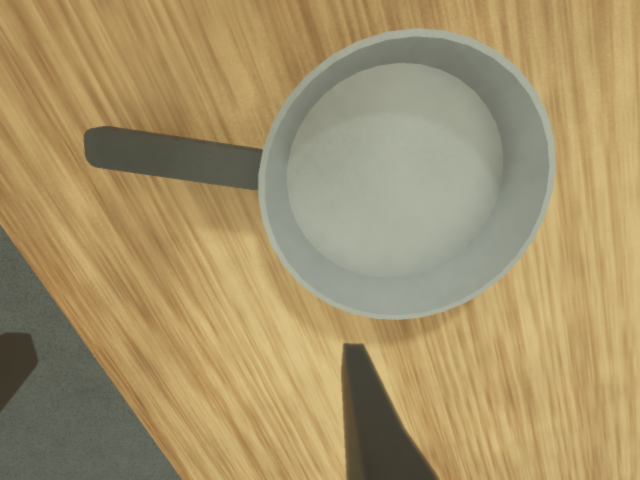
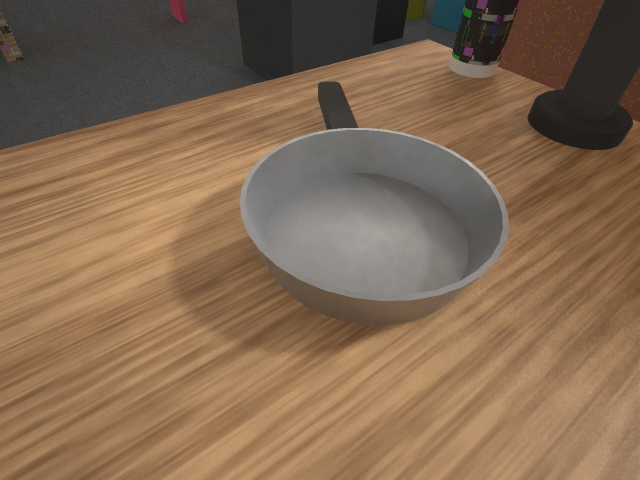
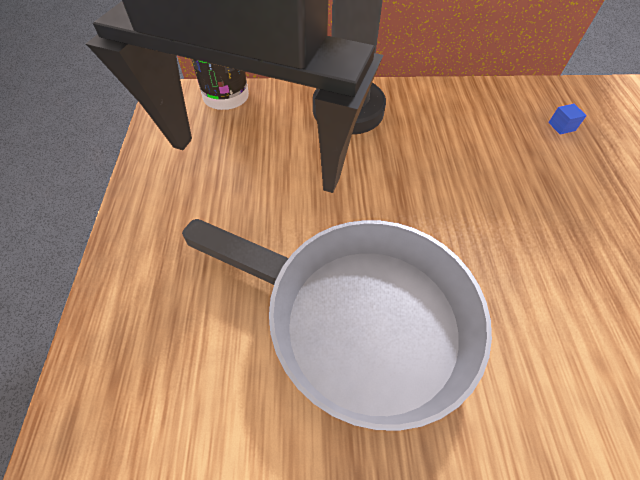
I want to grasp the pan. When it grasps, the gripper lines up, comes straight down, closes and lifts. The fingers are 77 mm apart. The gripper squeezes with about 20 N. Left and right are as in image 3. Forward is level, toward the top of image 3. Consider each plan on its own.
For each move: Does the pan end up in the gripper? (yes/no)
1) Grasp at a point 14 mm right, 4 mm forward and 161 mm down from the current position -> no
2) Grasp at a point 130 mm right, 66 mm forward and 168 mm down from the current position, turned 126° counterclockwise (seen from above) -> no
